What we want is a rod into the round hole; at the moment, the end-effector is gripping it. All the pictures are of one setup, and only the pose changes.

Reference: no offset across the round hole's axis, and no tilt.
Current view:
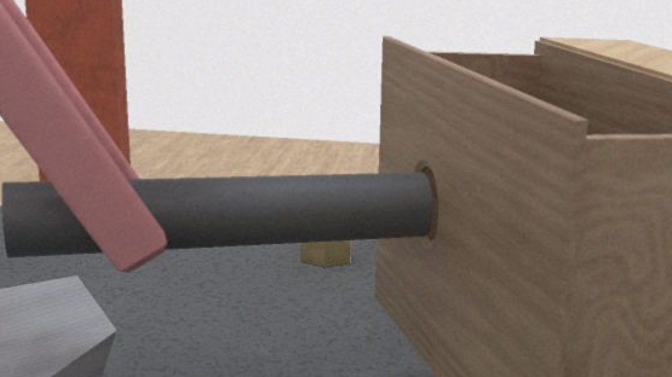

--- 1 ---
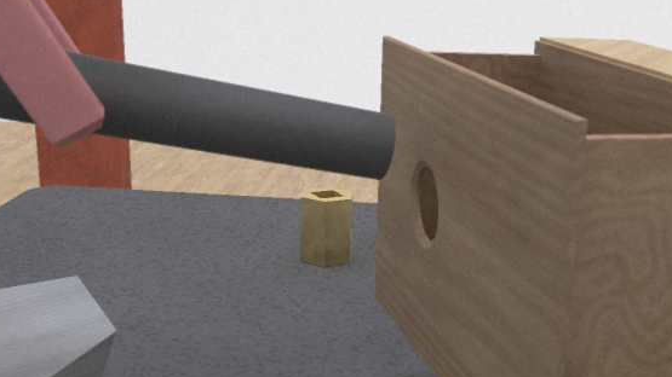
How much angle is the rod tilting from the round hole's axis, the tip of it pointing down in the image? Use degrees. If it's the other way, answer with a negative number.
10
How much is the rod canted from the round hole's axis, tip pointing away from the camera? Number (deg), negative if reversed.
3
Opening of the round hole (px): (423, 204)
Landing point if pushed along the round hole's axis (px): (425, 146)
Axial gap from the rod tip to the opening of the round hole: 10 mm
